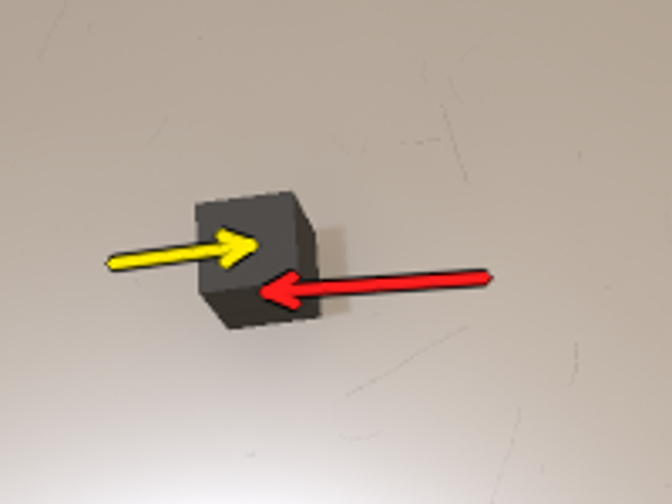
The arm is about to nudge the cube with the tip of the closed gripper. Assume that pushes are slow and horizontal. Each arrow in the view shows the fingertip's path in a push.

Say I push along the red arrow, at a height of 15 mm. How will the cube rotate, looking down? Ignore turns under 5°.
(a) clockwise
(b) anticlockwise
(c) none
a
